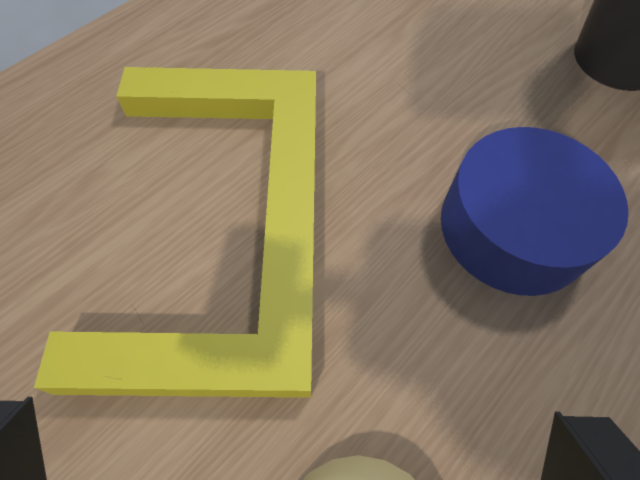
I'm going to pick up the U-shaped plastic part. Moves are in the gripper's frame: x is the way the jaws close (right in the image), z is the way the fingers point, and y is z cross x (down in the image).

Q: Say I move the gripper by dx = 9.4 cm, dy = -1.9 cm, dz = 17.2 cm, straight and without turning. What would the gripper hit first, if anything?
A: The cylinder
